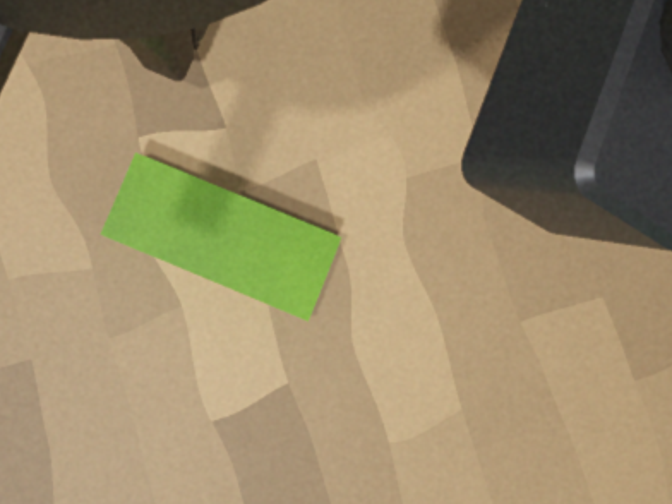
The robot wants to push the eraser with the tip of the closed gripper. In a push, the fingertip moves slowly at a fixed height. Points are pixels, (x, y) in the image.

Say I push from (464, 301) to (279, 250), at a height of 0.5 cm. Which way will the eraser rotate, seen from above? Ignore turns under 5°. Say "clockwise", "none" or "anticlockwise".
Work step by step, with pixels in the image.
In the image, it goes mostly left.
The center of mass is at (221, 237).
The push's line passes through the center of mass.
Pushing left, through the center of mass, slides it with almost no turn.
Answer: none
